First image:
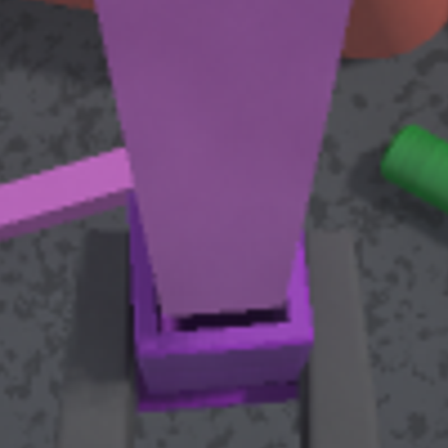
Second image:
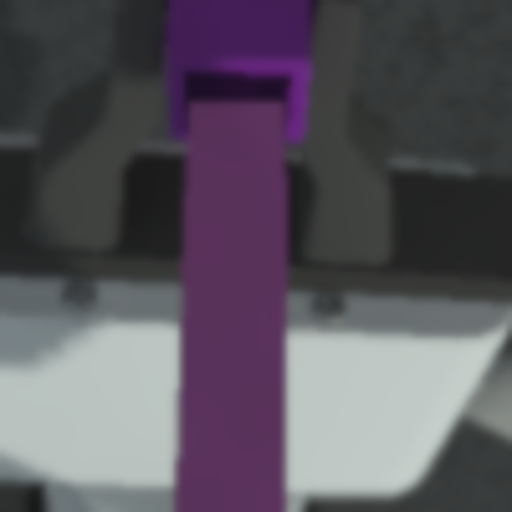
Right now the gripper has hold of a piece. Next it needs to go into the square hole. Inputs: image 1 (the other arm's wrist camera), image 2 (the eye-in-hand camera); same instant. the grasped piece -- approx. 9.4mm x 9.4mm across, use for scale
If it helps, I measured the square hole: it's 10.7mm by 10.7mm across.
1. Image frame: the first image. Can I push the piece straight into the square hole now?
Yes. It's lined up and straight, so slide it straight in.
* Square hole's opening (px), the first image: (218, 265)
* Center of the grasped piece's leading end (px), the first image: (218, 254)
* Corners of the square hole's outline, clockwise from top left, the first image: (149, 208), (276, 198), (290, 322), (157, 333)
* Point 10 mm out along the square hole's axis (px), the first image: (219, 228)
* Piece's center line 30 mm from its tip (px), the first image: (217, 99)
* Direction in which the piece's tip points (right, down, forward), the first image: [0.01, 0.52, 0.86]
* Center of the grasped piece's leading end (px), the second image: (236, 129)
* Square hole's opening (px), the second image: (237, 104)
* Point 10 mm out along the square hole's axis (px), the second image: (236, 185)
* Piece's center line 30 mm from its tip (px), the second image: (231, 401)
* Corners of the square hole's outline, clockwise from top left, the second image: (183, 72), (291, 73), (286, 134), (186, 133)
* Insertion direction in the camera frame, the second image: [0.00, -0.92, 0.40]
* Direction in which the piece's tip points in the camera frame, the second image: [0.01, -0.92, 0.40]
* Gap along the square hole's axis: 3.2 mm
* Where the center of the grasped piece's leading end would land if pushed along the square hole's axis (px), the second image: (237, 104)
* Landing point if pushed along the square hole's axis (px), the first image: (218, 265)
